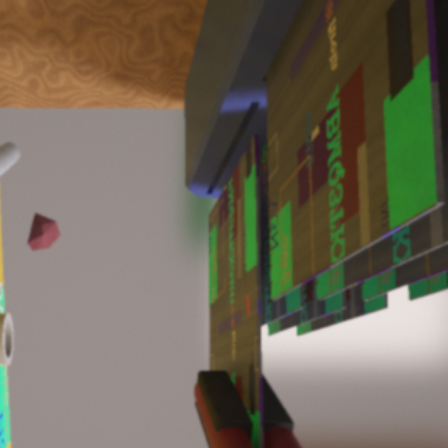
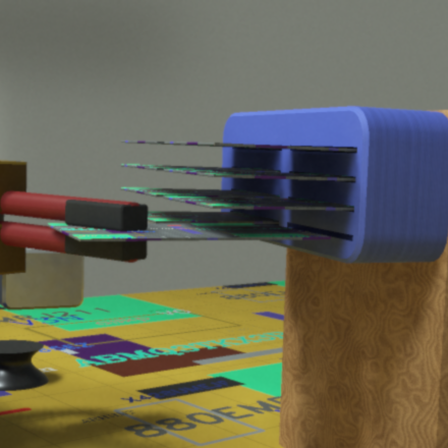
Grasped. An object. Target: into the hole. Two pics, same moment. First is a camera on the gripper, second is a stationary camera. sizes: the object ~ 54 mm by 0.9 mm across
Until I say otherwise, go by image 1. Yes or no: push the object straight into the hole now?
Yes. It's lined up and straight, so slide it straight in.
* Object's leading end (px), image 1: x=228, y=182
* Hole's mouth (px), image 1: x=228, y=156
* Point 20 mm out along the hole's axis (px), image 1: x=229, y=220
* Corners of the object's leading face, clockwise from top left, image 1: x=252, y=137, x=256, y=137, x=211, y=213, x=209, y=213
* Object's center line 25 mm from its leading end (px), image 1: x=229, y=263
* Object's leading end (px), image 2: x=297, y=230
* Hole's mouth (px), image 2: x=317, y=231
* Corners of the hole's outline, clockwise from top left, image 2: x=287, y=221, x=352, y=235, x=352, y=241, x=287, y=227
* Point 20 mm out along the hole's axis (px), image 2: x=268, y=230
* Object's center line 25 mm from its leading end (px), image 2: x=234, y=231
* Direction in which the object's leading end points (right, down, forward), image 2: [0.91, -0.02, 0.42]
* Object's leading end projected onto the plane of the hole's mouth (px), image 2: x=317, y=230
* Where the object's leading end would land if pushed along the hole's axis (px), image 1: x=228, y=156
